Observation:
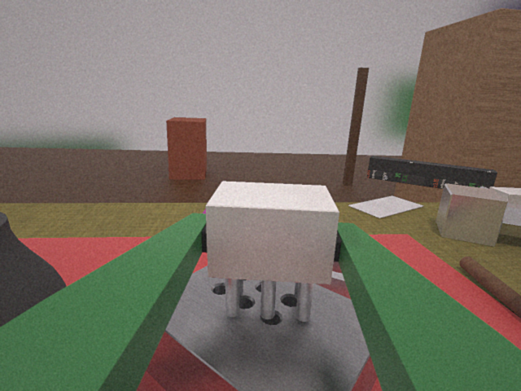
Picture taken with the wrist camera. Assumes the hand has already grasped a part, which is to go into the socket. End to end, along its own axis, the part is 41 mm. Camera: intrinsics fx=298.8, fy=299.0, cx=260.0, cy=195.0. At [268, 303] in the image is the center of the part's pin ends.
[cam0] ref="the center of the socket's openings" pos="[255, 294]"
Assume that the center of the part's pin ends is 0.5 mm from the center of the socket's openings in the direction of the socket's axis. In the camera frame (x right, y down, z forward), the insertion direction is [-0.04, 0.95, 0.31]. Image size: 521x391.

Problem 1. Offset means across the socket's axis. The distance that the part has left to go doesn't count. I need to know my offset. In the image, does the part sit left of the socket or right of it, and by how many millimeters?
Right of it, 5.0 mm
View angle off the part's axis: 52.0 degrees
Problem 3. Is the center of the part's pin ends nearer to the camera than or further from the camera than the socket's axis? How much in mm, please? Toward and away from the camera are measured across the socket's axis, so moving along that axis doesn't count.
5.2 mm nearer
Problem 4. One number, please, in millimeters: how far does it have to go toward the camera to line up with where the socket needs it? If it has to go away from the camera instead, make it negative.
-5.2 mm
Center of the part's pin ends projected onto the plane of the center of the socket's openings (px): [268, 304]
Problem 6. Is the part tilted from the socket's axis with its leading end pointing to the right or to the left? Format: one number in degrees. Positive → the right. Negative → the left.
1.0
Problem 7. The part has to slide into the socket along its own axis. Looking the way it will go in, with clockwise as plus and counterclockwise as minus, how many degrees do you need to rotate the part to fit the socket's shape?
+34.6°
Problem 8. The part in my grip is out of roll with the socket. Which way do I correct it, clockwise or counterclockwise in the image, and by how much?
Clockwise, by 34.6°.
